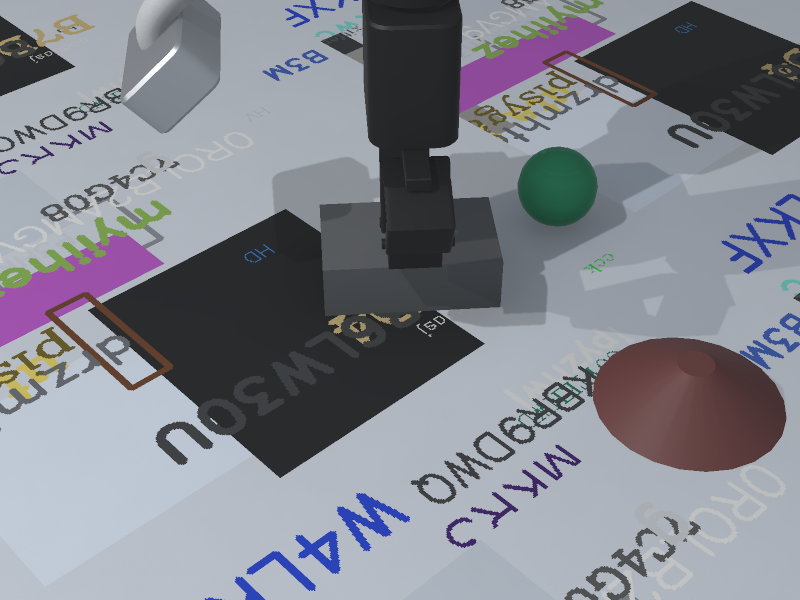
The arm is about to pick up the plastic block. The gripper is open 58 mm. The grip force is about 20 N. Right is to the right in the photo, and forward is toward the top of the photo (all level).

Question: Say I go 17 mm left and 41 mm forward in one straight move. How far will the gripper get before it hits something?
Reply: All the way
